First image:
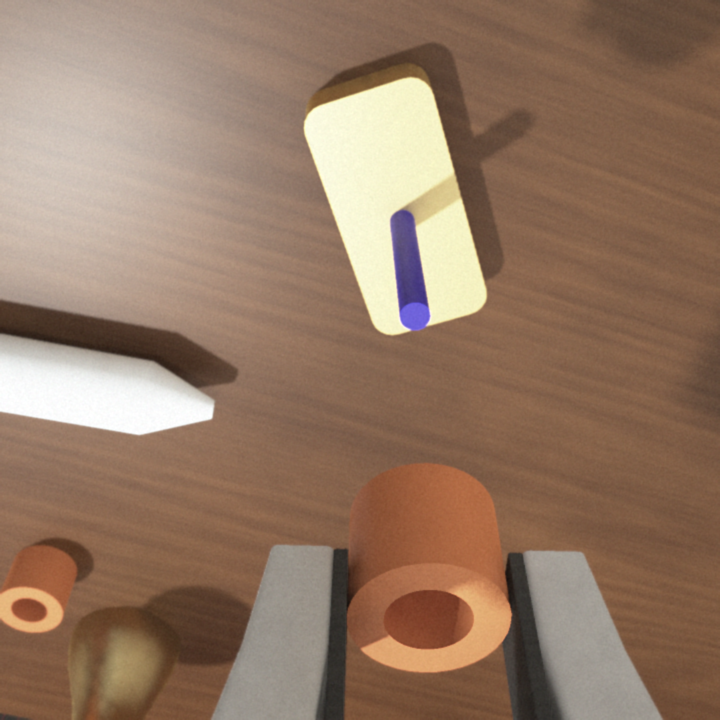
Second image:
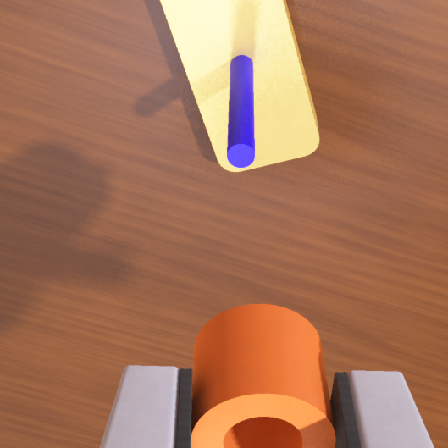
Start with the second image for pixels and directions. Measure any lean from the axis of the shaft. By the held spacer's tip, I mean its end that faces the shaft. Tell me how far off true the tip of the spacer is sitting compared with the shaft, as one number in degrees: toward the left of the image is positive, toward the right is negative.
2°
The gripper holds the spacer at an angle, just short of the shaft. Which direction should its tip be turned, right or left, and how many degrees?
Right, 2 degrees
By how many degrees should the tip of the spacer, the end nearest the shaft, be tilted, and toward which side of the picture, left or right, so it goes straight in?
2° to the right
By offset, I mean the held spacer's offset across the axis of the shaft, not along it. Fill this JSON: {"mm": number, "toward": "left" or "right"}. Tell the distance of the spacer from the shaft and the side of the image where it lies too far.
{"mm": 3.1, "toward": "right"}
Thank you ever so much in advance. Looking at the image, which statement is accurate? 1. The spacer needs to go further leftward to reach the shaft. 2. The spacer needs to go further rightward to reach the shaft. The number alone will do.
1
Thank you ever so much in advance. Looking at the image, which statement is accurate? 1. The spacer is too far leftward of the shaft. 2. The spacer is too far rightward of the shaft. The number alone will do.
2
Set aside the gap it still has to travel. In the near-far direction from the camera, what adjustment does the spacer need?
Move it nearer the camera.
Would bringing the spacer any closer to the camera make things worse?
No
